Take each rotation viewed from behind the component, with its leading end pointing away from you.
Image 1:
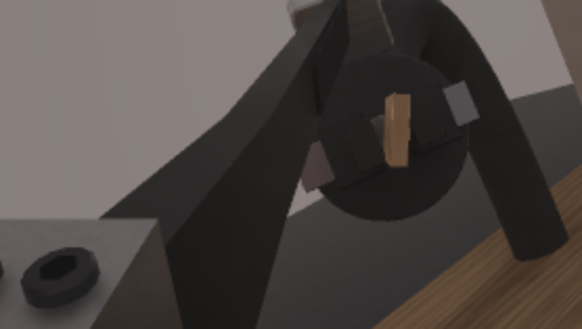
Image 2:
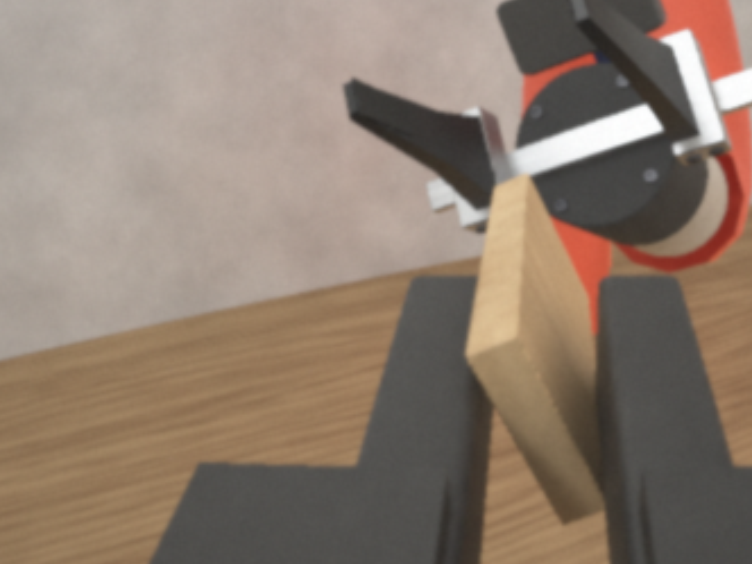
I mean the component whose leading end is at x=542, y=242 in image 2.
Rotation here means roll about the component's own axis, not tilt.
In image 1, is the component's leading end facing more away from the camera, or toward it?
toward
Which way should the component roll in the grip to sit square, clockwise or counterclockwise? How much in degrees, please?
clockwise, 25°
